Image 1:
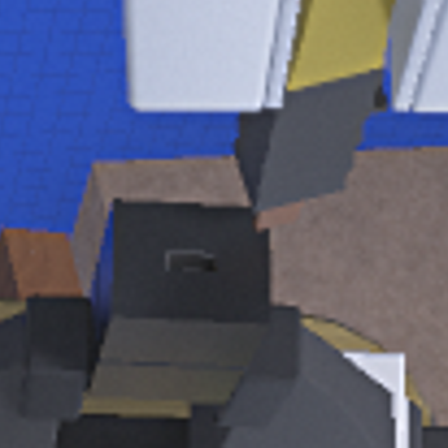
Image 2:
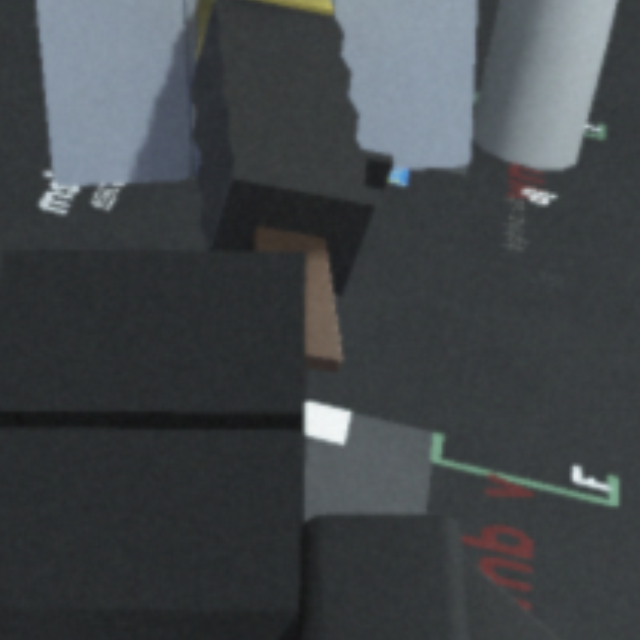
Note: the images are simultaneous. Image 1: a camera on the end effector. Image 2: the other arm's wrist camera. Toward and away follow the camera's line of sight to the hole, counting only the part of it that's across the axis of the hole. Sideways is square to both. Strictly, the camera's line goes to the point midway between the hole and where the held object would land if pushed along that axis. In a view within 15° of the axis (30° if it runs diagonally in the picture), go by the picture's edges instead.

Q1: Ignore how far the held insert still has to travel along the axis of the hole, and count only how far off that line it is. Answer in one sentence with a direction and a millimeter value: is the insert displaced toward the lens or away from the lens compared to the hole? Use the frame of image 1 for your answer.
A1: It is displaced 5.6 mm away from the lens.
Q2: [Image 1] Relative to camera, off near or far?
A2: Far
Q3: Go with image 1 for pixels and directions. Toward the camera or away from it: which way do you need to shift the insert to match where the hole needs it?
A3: Toward
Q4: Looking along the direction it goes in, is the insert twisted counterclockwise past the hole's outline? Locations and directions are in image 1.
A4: Yes.
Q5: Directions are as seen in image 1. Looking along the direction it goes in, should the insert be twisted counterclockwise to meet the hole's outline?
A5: No.
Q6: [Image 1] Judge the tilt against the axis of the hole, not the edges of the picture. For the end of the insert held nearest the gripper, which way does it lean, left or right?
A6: left
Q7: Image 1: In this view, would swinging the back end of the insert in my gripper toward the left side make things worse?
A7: Yes
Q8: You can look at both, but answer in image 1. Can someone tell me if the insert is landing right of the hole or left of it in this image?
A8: It's landing right of it.
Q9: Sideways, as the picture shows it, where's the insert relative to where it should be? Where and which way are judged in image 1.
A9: Too far right
